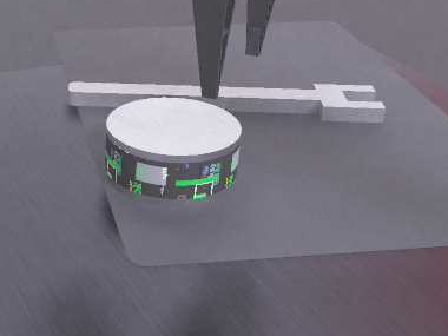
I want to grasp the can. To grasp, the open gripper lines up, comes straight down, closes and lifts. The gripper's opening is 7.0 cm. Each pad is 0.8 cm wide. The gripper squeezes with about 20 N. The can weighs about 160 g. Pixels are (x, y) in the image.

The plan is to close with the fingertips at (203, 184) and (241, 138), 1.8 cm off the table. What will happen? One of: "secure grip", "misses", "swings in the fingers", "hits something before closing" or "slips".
slips
